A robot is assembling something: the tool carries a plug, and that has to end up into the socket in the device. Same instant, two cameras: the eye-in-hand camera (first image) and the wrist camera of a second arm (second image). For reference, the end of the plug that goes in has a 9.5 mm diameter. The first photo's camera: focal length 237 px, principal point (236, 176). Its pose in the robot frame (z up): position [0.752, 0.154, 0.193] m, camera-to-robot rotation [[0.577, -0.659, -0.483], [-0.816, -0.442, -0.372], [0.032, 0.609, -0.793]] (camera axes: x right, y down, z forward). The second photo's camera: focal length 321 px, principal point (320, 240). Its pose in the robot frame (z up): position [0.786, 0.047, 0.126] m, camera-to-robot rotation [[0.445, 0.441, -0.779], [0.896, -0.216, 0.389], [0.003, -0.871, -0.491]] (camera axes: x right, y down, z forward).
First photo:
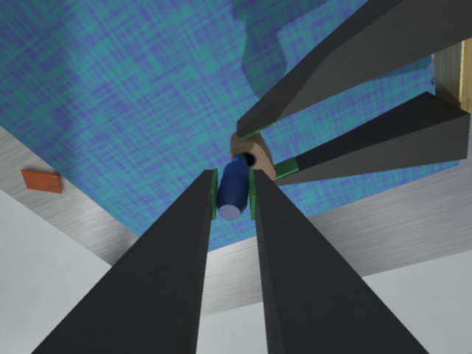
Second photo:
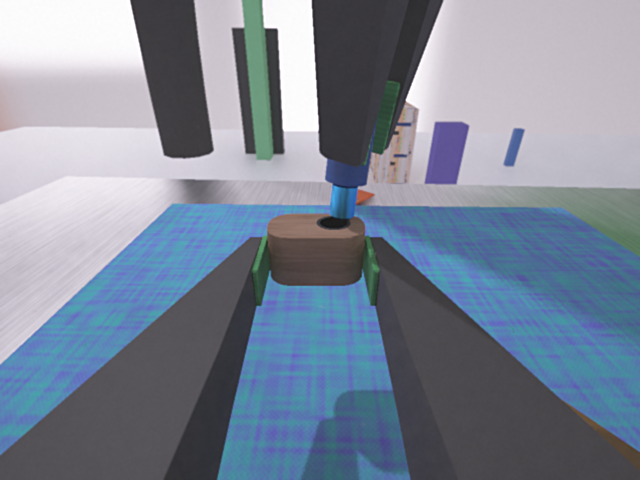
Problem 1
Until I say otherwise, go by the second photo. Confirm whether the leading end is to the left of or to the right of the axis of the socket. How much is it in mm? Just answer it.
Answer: 3 mm right
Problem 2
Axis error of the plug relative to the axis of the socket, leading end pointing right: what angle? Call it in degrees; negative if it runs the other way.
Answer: -5
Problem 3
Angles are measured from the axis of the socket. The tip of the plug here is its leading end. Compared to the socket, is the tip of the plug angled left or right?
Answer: Left.
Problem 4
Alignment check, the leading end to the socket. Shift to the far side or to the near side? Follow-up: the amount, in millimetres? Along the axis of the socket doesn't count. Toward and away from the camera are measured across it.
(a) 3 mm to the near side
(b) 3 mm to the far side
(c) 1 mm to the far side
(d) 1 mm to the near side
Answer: a
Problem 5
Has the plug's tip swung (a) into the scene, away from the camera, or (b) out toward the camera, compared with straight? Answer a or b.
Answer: b
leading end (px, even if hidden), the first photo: (239, 159)
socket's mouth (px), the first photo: (246, 160)
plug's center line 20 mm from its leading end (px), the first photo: (235, 179)
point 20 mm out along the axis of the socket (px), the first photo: (247, 181)
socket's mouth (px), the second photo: (333, 222)
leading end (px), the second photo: (341, 217)
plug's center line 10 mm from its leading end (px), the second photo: (344, 192)
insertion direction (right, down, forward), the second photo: [0.00, 0.89, 0.46]
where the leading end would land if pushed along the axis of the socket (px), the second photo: (341, 219)
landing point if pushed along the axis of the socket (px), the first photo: (239, 159)
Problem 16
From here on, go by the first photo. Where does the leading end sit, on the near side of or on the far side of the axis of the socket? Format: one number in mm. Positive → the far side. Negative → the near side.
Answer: -1
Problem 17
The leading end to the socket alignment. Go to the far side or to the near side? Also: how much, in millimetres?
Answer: 1 mm to the far side
